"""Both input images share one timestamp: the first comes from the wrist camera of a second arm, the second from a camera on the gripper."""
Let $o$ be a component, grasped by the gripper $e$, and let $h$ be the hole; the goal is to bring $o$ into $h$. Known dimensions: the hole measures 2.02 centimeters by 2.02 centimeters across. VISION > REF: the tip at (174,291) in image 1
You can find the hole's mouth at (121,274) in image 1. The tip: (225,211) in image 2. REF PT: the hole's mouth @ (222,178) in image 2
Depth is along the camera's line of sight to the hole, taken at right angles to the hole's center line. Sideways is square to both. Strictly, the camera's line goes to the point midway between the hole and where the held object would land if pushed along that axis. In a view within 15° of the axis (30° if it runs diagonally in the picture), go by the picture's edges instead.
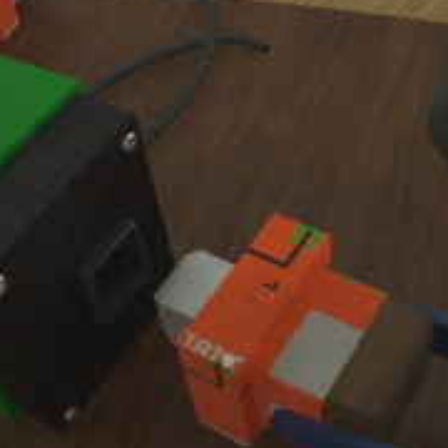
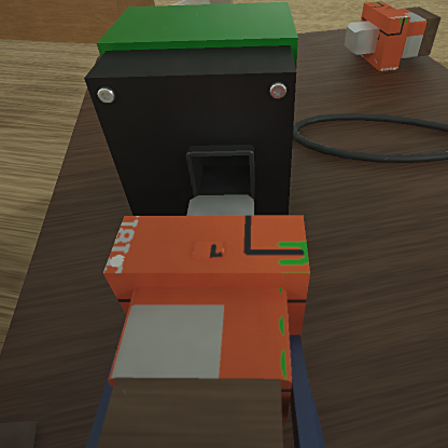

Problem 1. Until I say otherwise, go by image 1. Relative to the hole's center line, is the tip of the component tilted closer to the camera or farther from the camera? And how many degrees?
closer, 1°

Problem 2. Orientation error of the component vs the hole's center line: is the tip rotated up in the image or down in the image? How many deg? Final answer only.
up, 2°

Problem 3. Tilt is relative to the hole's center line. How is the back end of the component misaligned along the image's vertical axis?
Tilted down
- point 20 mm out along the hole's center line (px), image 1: (179,301)
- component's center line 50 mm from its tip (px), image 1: (339,368)
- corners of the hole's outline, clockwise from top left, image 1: (134,226), (148,271), (108,321), (90,278)
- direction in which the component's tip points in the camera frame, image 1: [-0.86, -0.33, 0.39]
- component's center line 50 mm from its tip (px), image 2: (209,380)
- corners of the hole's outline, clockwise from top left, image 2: (190,156), (249,155), (250,197), (198,198)
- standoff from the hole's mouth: 17.0 mm
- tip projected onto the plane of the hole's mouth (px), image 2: (227,177)
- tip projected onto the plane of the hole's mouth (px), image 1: (125,269)
